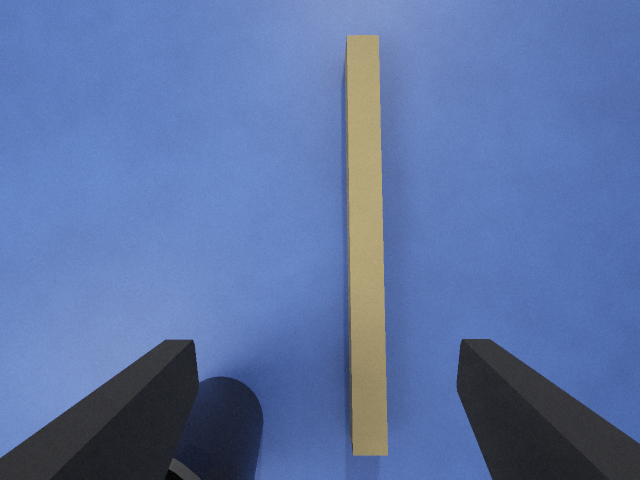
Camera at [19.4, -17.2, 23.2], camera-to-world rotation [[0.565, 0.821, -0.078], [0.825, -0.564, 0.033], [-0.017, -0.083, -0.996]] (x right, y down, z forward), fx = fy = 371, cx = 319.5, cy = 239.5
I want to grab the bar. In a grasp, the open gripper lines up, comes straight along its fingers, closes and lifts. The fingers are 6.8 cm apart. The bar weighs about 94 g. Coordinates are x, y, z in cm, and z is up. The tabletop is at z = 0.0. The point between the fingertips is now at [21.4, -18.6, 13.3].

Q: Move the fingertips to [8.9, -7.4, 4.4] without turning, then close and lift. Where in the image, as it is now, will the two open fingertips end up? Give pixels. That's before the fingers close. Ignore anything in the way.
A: [303, 5] and [430, 3]

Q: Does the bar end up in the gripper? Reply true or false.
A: false
